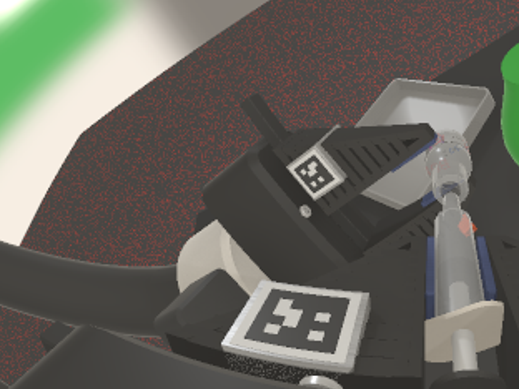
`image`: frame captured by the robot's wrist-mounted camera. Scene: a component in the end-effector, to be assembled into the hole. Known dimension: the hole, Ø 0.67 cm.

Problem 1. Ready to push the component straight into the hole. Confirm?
Yes. It's lined up and straight, so guide it straight in.
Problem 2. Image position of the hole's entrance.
(450, 190)
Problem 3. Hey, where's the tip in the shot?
(451, 198)
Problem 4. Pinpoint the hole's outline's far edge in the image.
(451, 200)
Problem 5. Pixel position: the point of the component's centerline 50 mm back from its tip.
(459, 303)
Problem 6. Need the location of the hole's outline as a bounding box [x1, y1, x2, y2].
[440, 181, 461, 200]
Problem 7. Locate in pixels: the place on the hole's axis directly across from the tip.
(451, 198)
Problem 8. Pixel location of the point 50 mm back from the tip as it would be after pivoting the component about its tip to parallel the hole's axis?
(460, 303)
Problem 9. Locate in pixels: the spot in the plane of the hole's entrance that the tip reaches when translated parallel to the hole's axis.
(450, 191)
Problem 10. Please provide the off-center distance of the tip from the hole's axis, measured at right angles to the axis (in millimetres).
0.3 mm
